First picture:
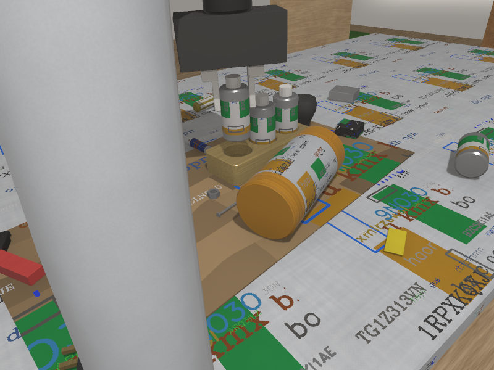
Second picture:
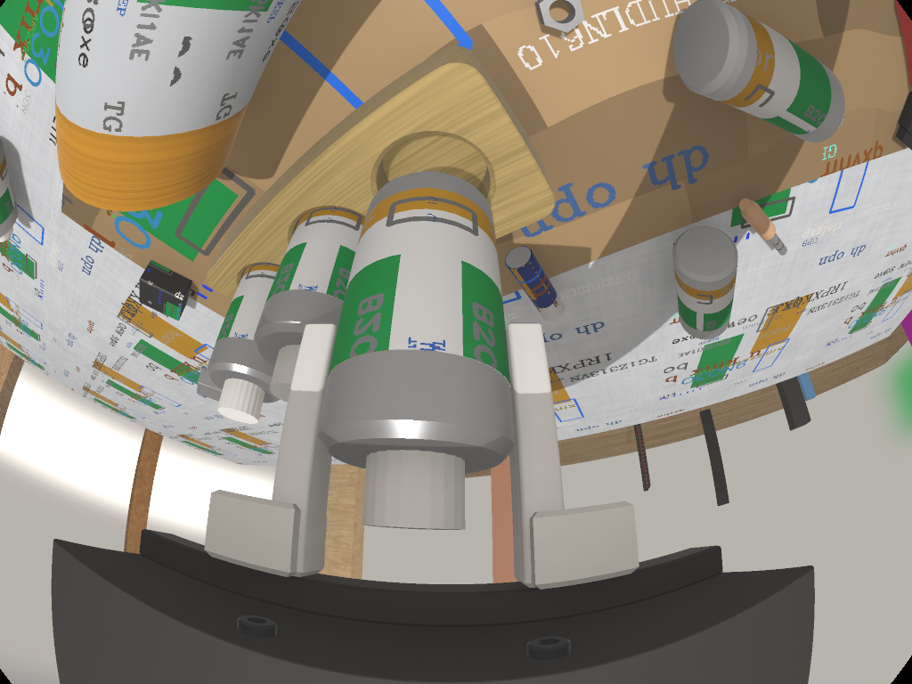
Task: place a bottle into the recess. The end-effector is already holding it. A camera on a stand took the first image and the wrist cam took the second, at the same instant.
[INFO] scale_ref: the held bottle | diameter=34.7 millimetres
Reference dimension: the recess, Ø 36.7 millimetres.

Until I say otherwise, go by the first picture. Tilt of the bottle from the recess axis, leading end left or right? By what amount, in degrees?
0.0°
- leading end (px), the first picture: [237, 136]
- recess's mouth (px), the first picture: [237, 149]
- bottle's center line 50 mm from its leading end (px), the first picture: [234, 98]
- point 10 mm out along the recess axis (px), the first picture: [237, 142]
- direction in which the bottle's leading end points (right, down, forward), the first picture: [0.05, 0.85, 0.53]
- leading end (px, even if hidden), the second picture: [429, 220]
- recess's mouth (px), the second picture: [432, 187]
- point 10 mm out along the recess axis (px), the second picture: [431, 205]
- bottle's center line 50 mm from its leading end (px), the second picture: [418, 389]
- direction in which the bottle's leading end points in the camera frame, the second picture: [0.01, -0.85, 0.53]
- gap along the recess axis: 18.5 mm
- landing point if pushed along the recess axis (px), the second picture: [432, 185]
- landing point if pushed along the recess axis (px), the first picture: [237, 149]
